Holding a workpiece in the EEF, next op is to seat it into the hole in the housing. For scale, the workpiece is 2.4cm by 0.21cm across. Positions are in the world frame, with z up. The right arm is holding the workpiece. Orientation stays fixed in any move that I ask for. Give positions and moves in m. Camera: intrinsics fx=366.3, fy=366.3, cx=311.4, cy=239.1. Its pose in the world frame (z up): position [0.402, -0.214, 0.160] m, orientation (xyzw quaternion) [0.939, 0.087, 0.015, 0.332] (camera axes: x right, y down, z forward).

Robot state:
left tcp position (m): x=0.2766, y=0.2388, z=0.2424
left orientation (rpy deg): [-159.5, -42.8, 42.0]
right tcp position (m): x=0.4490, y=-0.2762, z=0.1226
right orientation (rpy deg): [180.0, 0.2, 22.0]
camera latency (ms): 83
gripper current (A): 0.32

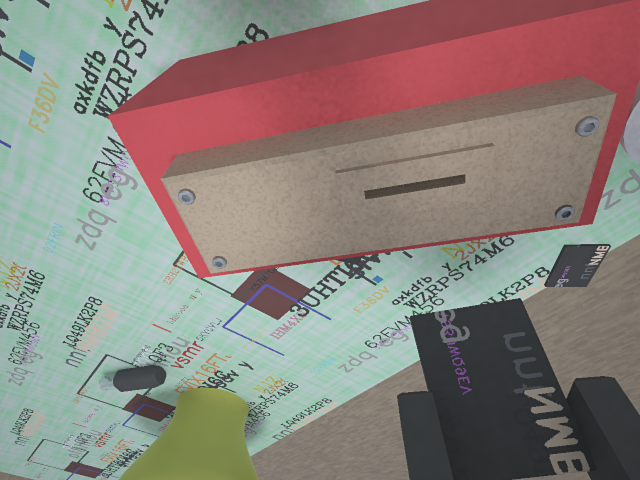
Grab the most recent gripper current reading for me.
0.32 A

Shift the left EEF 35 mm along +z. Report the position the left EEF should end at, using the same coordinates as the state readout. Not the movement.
x=0.2766, y=0.2388, z=0.2774

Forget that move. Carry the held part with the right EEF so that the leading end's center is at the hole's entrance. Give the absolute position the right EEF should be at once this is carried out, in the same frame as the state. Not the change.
x=0.4370, y=-0.2616, z=0.0979
